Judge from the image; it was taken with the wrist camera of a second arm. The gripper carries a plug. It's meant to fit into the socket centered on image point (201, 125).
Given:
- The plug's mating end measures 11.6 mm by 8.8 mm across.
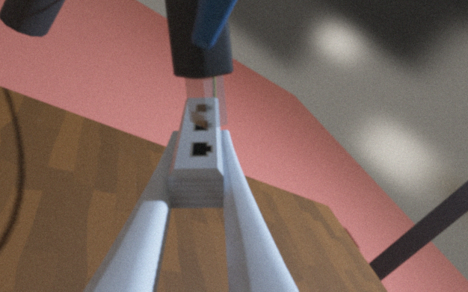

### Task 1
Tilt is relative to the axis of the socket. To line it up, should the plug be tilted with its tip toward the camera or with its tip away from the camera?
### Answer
Tilt it 9° with its tip away from the camera.
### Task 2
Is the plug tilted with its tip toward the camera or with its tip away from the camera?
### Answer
It's tilted 9° with its tip toward the camera.
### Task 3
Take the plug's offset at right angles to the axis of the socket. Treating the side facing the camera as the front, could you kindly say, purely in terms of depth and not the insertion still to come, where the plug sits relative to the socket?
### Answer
In front of it
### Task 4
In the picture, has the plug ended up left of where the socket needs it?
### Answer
No
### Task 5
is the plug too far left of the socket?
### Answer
no
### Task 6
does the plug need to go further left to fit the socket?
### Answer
yes
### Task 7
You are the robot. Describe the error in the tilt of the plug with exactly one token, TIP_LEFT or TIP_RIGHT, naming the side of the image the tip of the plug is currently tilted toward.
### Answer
TIP_RIGHT
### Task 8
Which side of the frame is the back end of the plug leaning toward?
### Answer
Left
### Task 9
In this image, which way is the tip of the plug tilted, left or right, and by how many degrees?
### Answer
Right, 5 degrees
